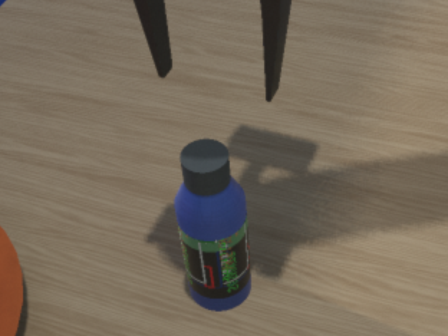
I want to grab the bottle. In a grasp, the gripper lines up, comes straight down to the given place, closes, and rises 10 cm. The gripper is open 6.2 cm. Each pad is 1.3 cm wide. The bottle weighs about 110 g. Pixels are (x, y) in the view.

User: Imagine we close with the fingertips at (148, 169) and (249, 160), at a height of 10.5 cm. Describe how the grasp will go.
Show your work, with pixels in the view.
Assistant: Way in: clear.
The fingers overlap it by 2.2 cm from their tips.
They meet a corner or a slope.
That's too steep for friction to hold.
Answer: It slips out as the fingers close.
